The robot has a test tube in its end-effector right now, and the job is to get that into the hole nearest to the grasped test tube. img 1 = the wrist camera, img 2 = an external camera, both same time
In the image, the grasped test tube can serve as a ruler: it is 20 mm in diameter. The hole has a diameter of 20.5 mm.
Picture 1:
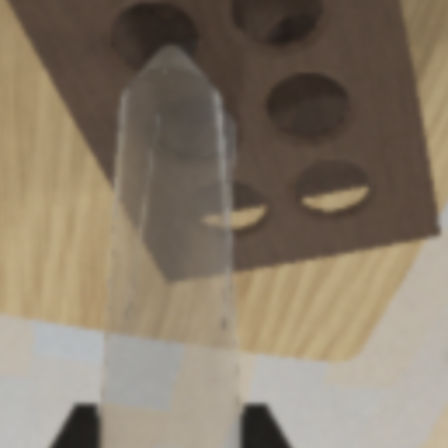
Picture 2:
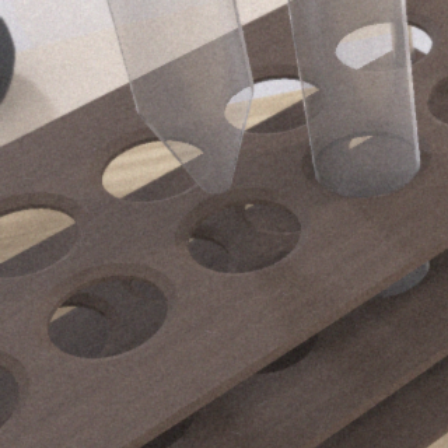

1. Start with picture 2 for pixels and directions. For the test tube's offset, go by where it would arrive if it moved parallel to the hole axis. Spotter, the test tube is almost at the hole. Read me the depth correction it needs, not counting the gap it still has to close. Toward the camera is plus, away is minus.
+4.1 mm
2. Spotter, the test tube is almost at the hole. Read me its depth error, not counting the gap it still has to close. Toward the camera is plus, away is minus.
-4.1 mm
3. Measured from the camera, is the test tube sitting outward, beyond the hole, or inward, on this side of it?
Outward
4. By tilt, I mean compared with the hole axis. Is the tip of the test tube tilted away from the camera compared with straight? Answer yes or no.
no
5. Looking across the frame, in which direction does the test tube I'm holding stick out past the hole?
To the left.
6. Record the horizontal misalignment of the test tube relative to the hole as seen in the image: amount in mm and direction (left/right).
2.8 mm left
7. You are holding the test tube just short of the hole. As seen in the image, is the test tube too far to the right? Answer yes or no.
No
